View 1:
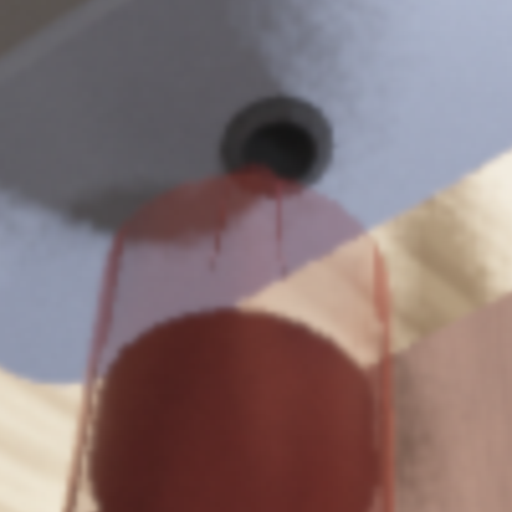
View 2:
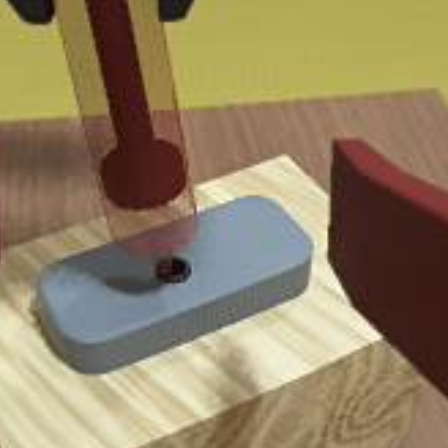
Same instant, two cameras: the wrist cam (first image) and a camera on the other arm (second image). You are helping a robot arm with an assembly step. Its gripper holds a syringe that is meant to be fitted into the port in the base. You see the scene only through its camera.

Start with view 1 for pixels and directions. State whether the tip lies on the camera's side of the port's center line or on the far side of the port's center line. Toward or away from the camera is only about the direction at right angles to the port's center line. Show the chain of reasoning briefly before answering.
View 1: tip at (253, 188), port at (278, 154)
View 2: tip at (163, 269), port at (173, 267)
Let g be the gap along the axis, d the offset away from view 1's camera, and s the offset to the right in view 1
s ≈ -2.4 mm
In view 1 it looks 2.1 mm out along the axis: 0.57 g + 0.82 d + 0.01 s = 2.1
In view 2 it looks -0.5 mm out along the axis: 0.72 g - 0.69 d + 0.05 s = -0.5
Solving: g = 1.2 mm, d = 1.8 mm
Final answer: Far side

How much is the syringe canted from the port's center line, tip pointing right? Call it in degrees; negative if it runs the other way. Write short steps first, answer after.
Tip at (253, 188)
30 mm back along its center line: (233, 455)
If it were straight, that would be at (298, 456)
The difference has a component of 64.2 px left
At about 15.27 px/mm, that's 64.2 / 15.27 = 4.2 mm
Its back end leans asin(4.2 / 30) = 8° that way, so its tip points right
Final answer: 8

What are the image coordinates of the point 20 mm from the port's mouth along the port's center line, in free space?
(310, 320)

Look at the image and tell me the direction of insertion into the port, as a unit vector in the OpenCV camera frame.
[-0.08, -0.73, 0.68]

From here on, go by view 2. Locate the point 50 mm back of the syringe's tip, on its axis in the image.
(126, 96)

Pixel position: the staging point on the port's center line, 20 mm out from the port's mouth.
(172, 204)

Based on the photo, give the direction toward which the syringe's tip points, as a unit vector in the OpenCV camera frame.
[0.17, 0.86, 0.48]

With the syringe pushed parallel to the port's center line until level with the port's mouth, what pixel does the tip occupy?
(163, 273)

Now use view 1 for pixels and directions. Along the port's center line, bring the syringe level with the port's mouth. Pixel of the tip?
(251, 179)

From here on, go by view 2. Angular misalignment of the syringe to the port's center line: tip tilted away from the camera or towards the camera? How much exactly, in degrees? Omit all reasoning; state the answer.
Towards, 1°

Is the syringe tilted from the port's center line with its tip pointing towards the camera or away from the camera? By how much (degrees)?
Towards, 1°
